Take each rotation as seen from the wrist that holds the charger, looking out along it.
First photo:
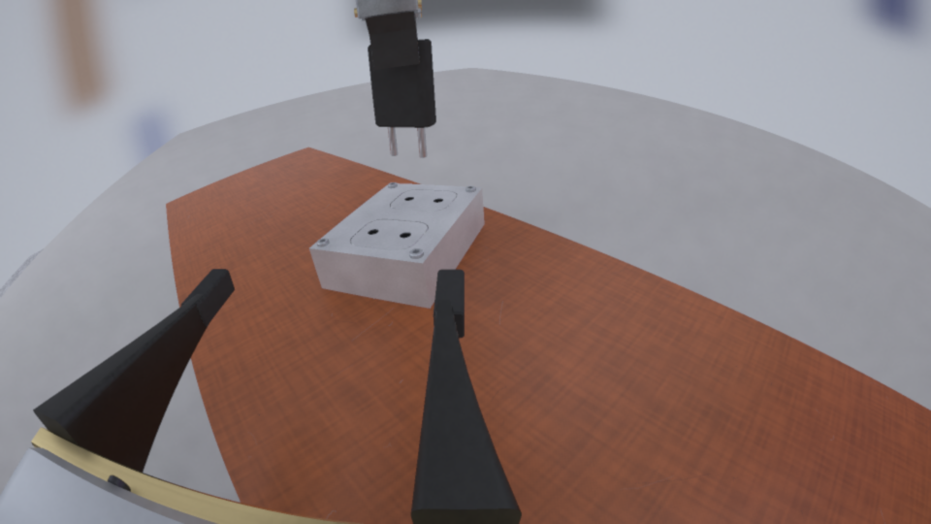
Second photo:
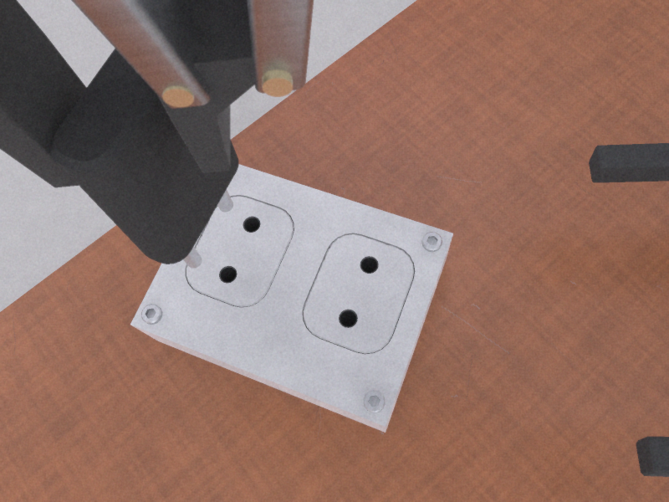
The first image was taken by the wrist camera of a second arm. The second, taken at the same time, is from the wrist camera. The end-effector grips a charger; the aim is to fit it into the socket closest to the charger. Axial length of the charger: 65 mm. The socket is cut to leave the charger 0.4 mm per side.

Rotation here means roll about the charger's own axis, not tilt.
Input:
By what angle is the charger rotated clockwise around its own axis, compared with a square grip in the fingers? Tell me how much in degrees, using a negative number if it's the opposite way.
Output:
28
